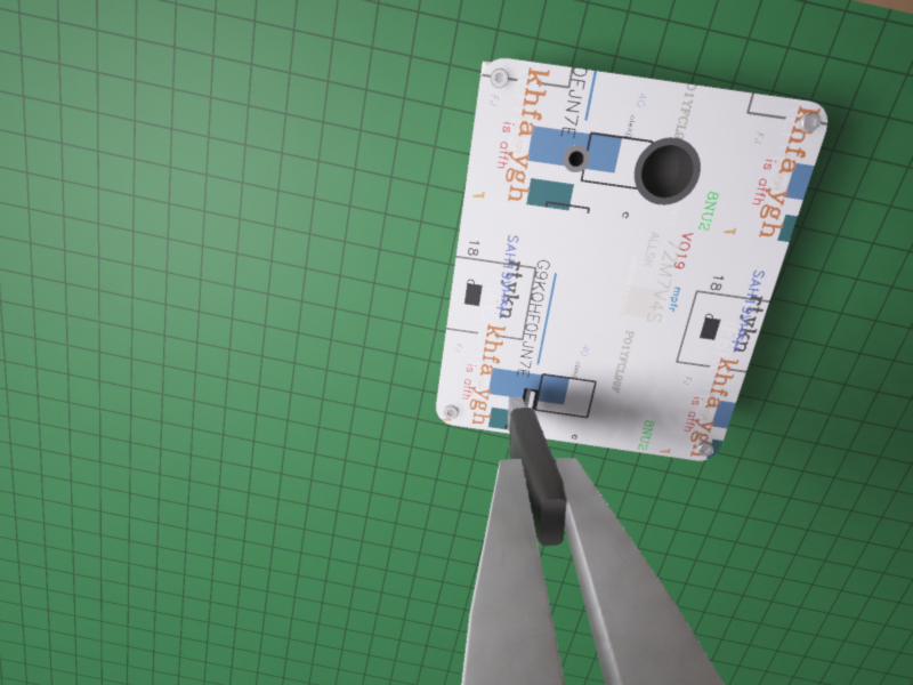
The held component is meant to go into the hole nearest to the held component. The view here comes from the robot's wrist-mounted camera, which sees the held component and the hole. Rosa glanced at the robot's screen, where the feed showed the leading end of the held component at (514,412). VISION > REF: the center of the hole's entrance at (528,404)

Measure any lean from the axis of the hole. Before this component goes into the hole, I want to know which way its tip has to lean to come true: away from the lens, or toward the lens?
Away from the lens
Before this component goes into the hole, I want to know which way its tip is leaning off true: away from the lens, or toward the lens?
Toward the lens
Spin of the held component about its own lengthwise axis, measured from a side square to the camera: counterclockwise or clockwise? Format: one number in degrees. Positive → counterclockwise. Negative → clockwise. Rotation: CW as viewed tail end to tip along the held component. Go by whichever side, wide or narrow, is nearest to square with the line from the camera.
-17.6
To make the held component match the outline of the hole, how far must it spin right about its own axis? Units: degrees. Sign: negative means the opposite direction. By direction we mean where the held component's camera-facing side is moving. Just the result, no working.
8.6
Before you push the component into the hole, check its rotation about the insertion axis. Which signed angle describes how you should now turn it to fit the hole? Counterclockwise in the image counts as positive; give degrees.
-8.6°
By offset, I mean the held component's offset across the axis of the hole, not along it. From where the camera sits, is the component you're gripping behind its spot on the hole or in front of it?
In front
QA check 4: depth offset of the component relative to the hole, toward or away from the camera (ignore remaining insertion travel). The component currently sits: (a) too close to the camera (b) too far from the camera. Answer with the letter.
a
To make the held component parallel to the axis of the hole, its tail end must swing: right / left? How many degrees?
7.4° left
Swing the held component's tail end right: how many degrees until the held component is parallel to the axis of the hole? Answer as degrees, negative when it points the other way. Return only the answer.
-7.4
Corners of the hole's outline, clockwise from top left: (524,387), (538,389), (531,421), (518,419)
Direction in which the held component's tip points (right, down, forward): [-0.09, -0.41, 0.91]
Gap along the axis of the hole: 12.6 mm
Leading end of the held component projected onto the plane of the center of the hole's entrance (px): (513,396)
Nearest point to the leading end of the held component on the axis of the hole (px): (530,421)
